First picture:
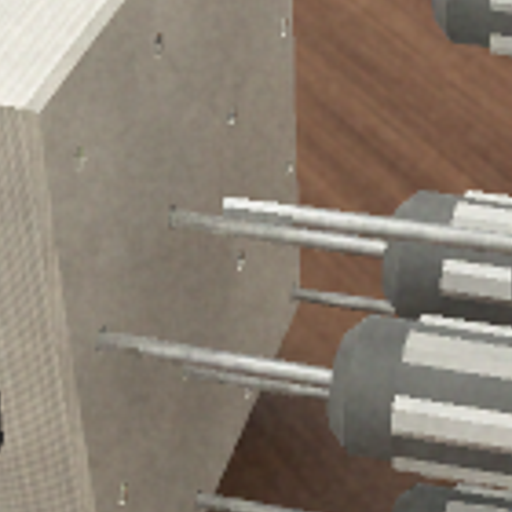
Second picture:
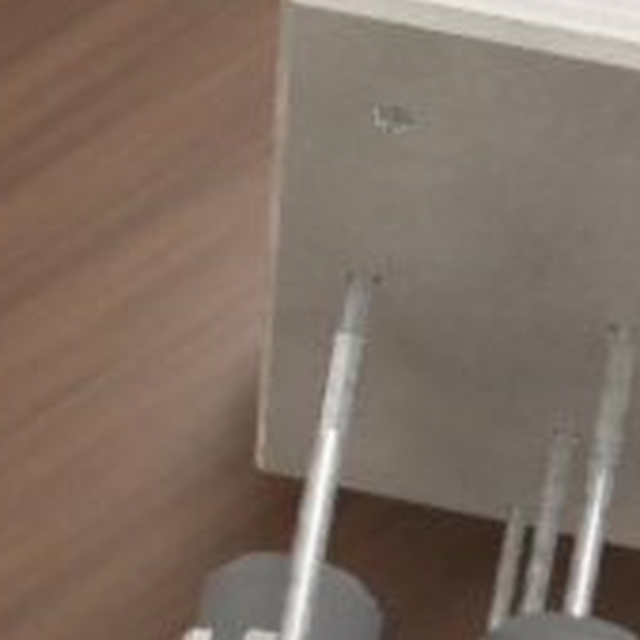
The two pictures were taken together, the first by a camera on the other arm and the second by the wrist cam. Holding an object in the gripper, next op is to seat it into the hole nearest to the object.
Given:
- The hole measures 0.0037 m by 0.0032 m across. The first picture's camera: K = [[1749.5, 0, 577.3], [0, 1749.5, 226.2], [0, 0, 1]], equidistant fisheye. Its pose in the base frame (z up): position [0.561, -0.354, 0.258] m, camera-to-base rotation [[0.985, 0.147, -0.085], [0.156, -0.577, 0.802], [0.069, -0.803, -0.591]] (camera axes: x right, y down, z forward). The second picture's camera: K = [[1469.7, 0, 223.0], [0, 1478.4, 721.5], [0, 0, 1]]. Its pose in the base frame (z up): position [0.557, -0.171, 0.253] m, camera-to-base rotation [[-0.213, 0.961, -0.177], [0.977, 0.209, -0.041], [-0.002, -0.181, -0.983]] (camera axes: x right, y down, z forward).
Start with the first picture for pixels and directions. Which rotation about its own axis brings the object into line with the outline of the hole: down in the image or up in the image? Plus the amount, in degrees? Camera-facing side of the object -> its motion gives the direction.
Unclear from this view: probably between 14° up and 24° down. A closer look or another angle would help.
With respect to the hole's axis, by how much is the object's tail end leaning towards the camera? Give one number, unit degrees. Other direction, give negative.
-1
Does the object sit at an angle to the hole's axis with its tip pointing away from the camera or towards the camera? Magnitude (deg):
1° towards
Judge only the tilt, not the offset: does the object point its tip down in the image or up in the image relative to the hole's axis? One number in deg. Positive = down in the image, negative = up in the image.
1
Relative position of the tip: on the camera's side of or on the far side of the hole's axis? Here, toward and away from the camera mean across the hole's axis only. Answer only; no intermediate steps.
far side
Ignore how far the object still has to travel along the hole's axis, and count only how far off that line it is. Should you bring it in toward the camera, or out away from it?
In toward the camera
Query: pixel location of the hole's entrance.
(79, 159)
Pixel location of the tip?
(224, 207)
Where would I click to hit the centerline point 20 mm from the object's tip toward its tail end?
(368, 226)
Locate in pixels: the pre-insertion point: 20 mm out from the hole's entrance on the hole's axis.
(216, 179)
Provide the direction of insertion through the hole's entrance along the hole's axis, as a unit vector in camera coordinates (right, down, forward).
[-0.99, -0.15, 0.09]
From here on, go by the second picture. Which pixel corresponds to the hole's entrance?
(393, 119)
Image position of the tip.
(347, 338)
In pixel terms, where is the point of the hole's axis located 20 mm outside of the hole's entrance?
(352, 308)
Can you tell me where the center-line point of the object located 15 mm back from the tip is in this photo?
(321, 484)
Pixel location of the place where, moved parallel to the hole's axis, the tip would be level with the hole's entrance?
(389, 145)
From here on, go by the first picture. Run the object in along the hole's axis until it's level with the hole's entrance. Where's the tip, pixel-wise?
(82, 185)
